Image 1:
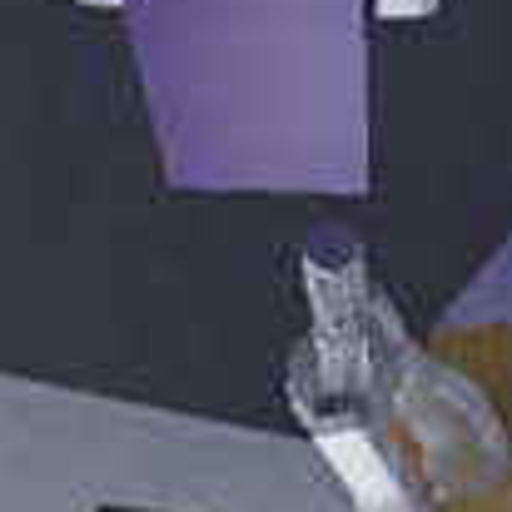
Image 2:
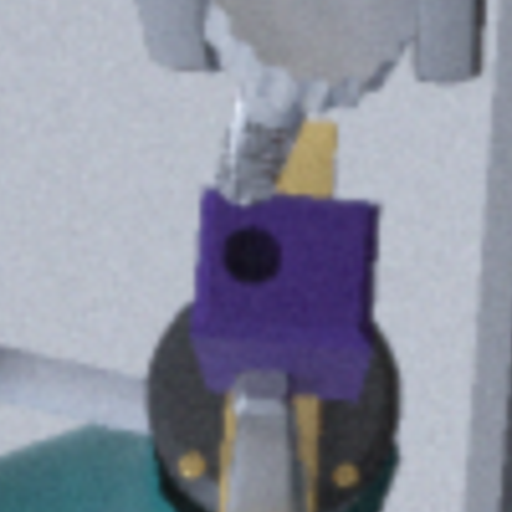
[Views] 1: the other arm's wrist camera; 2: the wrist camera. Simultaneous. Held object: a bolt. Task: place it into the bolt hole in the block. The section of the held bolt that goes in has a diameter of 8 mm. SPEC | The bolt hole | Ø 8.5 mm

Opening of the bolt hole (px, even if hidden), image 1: [283, 147]
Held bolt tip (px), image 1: [331, 246]
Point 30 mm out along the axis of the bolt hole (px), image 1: [301, 292]
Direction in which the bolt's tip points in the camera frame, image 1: [0.02, -0.31, -0.95]
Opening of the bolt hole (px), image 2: [252, 255]
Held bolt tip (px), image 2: [246, 176]
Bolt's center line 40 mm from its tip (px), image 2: [296, 37]
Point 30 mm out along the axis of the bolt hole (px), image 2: [244, 179]
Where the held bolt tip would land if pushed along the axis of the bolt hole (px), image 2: [250, 222]
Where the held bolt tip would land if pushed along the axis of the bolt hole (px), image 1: [324, 152]

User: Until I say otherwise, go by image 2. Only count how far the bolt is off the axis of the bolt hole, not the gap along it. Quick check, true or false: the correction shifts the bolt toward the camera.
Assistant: True

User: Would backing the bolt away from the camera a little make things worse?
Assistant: Yes

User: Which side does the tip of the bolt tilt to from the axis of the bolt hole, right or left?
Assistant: Left

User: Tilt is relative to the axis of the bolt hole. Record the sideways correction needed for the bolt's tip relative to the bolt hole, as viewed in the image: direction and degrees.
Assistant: Right, 8.7°
